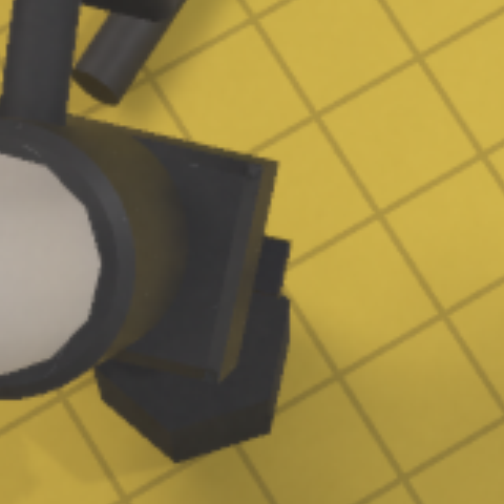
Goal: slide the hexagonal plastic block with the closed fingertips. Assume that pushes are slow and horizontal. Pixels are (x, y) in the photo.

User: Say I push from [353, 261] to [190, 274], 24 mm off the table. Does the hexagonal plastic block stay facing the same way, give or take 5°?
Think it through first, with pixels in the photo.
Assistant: In the photo, it goes mostly left.
The center of mass is at [193, 351]. Projected to the push's height, it's at [192, 342].
The push's line passes above the center of mass.
Pushing left, above the center of mass, turns it counterclockwise.
Answer: No
